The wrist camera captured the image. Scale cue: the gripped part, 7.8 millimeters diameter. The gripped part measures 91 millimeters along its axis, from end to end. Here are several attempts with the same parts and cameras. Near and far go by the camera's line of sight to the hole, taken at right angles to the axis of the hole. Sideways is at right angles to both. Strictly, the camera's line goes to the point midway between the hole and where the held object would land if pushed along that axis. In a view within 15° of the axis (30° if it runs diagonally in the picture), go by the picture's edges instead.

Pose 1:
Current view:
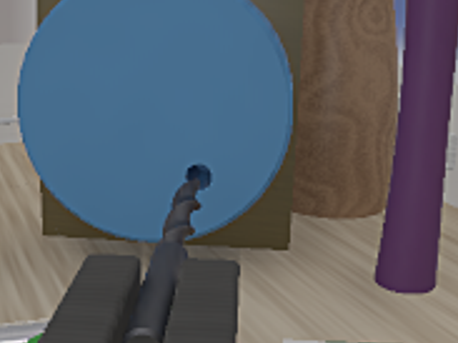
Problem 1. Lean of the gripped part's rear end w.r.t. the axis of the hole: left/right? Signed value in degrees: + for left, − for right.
-2
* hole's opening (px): (198, 177)
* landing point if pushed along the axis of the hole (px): (198, 172)
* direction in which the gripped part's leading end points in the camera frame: [0.01, -0.33, 0.94]

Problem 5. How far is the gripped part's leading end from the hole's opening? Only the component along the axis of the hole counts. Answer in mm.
Can't tell exactly at this size: probably 6 to 29 mm. A closer look would help.

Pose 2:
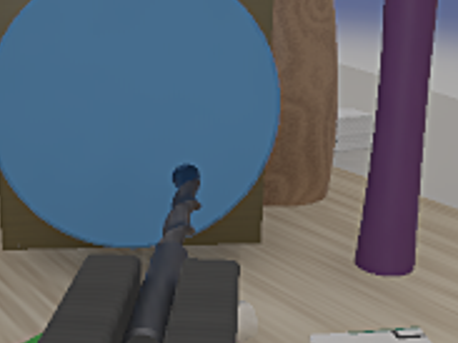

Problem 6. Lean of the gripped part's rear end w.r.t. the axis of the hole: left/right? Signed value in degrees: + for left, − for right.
10

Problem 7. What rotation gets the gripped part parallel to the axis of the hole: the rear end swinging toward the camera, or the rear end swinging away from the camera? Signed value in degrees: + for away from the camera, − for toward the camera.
5
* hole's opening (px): (186, 177)
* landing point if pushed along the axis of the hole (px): (186, 177)
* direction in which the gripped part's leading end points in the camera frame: [0.01, -0.33, 0.94]
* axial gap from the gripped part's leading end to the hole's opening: 12.2 mm

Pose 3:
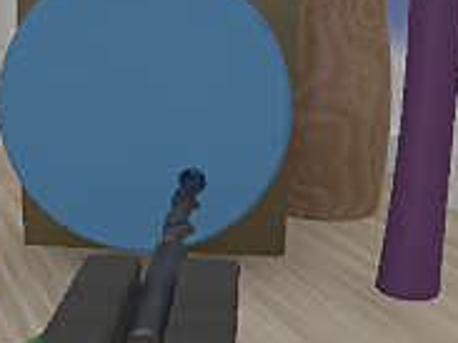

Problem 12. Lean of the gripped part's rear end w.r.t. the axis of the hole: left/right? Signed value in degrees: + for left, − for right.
0

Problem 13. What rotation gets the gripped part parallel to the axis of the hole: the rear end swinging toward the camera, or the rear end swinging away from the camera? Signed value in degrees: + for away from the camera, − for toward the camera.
0
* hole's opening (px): (192, 182)
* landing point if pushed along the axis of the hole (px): (192, 182)
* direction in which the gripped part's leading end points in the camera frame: [0.01, -0.34, 0.94]

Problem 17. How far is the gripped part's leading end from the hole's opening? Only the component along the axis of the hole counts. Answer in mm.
Can't tell exactly at this size: probably 0 to 16 mm. A closer look would help.

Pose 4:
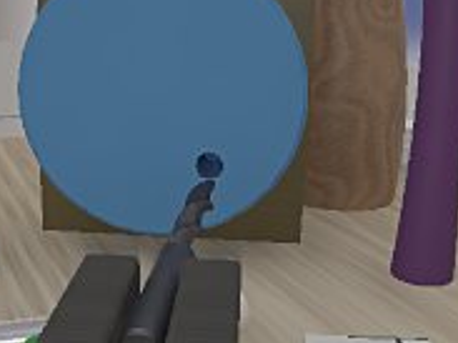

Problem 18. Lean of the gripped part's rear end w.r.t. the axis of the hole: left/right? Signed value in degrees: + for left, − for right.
2
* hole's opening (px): (209, 166)
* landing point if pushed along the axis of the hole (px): (208, 180)
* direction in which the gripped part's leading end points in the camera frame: [0.06, -0.33, 0.94]

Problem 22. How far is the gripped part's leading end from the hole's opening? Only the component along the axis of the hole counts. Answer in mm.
Can't tell exactly at this size: probably 0 to 20 mm. A closer look would help.

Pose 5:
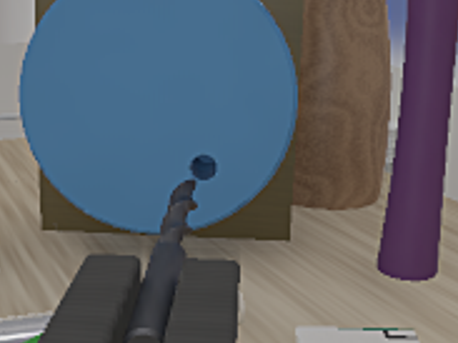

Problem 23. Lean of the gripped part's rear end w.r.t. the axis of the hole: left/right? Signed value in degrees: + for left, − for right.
-1

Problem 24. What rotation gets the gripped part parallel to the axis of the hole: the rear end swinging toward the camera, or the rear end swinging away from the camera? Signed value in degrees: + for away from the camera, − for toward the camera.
0
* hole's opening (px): (203, 168)
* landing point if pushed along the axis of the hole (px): (192, 171)
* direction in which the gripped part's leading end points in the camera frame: [-0.01, -0.33, 0.94]

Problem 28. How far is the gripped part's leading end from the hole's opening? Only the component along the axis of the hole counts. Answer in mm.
Can't tell exactly at this size: probably 7 to 30 mm. A closer look would help.

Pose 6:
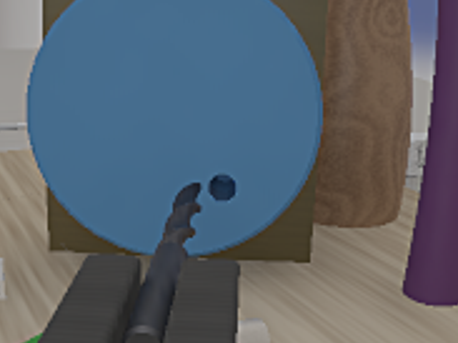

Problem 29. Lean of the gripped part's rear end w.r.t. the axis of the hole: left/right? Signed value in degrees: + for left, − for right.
0

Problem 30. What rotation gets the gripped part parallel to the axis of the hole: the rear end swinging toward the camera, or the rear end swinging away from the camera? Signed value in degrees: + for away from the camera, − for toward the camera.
0
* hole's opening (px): (222, 188)
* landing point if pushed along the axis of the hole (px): (193, 186)
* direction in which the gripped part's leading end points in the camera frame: [0.01, -0.32, 0.95]

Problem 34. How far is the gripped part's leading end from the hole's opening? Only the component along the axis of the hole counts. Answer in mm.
Can't tell exactly at this size: probably 0 to 16 mm. A closer look would help.

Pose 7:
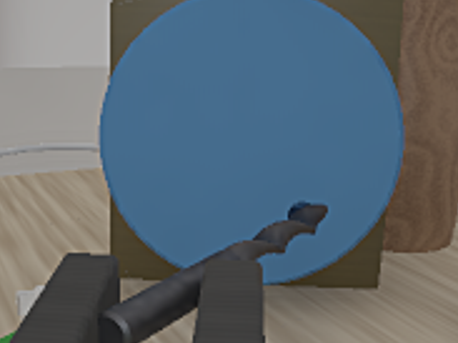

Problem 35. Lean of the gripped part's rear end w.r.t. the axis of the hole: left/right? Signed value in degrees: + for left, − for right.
25

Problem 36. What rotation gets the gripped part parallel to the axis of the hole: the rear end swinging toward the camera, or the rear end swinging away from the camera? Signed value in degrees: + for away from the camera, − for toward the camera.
10
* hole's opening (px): (302, 215)
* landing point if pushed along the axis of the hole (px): (315, 206)
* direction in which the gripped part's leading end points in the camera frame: [0.46, -0.23, 0.86]
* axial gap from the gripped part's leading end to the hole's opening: 8.9 mm

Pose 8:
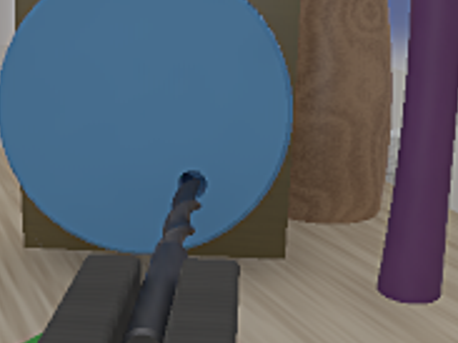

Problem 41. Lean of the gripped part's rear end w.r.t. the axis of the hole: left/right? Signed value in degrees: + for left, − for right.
0

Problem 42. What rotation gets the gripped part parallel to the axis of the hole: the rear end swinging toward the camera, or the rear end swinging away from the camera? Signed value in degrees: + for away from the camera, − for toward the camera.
0
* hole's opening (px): (192, 184)
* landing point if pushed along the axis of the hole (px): (192, 184)
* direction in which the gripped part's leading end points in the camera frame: [0.01, -0.33, 0.94]
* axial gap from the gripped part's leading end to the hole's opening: 5.5 mm
